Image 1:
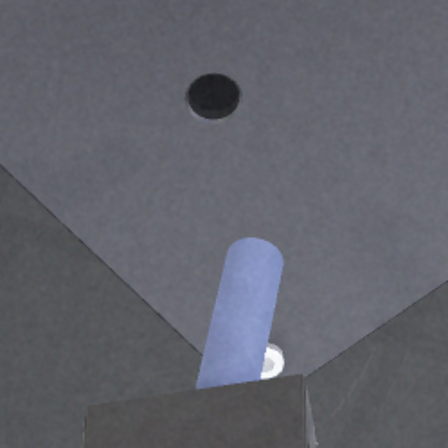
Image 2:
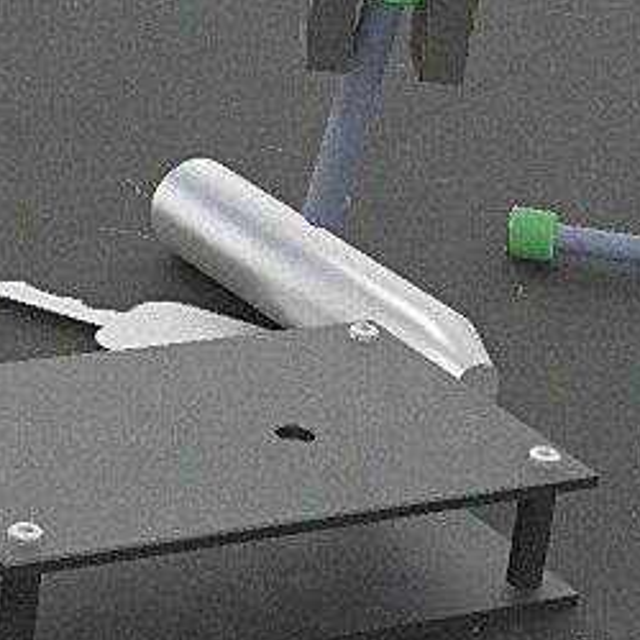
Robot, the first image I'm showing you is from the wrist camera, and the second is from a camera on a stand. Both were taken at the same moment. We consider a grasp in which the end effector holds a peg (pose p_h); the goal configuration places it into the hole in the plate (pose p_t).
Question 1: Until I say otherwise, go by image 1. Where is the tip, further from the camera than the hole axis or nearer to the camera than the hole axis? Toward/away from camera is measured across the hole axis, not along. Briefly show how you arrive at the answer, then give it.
Image 1: tip at (255, 256), hole at (213, 98)
Image 2: tip at (320, 220), hole at (295, 432)
Let g be the gap along the axis, d the offset away from image 1's camera, and s the offset to the right in image 1
s ≈ 3.7 mm
In image 1 it looks 14.4 mm out along the axis: 0.5 g + 0.86 d - 0.02 s = 14.4
In image 2 it looks 29.2 mm out along the axis: 0.91 g - 0.02 d + 0.41 s = 29.2
Solving: g = 30.4 mm, d = -0.8 mm
=> nearer

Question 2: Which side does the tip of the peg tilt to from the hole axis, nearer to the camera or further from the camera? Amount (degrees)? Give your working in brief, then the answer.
If it were straight, the peg would be seen about 35° from end-on
It's seen about 44° from end-on
Its rear end leans 44 - 35 = 9° further from the camera, so its tip points nearer to the camera
=> nearer, 9 degrees

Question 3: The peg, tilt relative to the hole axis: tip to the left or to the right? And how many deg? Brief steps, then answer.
Tip at (255, 256)
10 mm back along its center line: (238, 334)
If it were straight, that would be at (258, 322)
The difference has a component of 19.9 px to the left
At about 11.46 px/mm, that's 19.9 / 11.46 = 1.7 mm
Its rear end leans asin(1.7 / 10) = 10° that way, so its tip points to the right
=> right, 10 degrees
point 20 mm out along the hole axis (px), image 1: (214, 202)
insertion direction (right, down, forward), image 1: [0.00, -0.42, 0.91]
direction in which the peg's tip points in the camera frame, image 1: [0.17, -0.54, 0.82]
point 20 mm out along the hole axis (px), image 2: (313, 300)
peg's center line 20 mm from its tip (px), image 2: (356, 96)
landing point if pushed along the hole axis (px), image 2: (292, 421)
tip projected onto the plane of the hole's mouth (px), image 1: (248, 90)
